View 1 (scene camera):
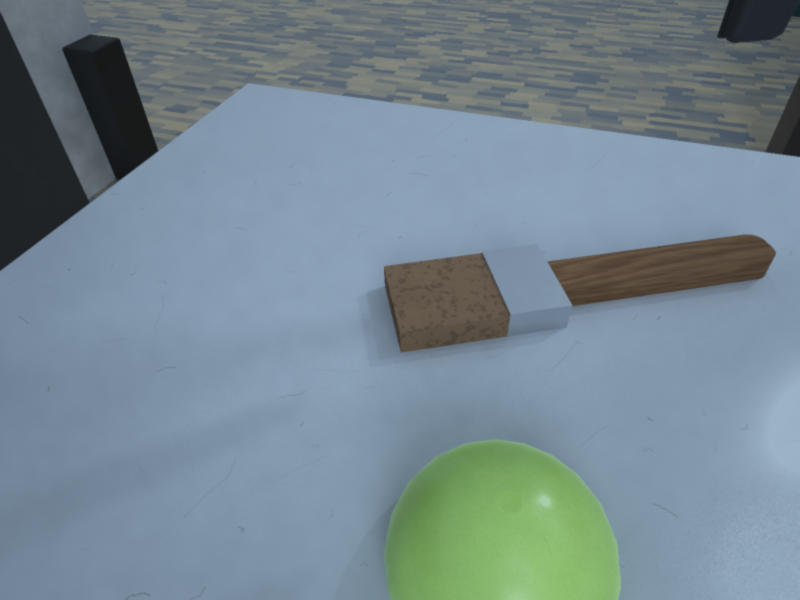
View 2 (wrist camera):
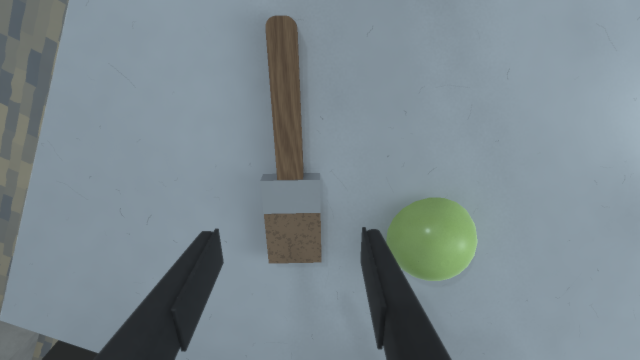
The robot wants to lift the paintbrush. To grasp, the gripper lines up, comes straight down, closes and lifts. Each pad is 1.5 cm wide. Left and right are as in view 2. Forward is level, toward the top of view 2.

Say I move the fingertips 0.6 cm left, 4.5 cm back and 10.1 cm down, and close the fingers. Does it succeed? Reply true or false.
false

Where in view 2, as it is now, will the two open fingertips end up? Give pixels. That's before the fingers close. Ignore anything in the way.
(260, 216) and (331, 215)

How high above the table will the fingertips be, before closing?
2.0 cm

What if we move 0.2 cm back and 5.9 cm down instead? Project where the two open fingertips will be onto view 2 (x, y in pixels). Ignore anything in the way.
(252, 184) and (346, 183)

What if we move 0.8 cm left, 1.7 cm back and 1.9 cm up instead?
(188, 322) and (342, 321)
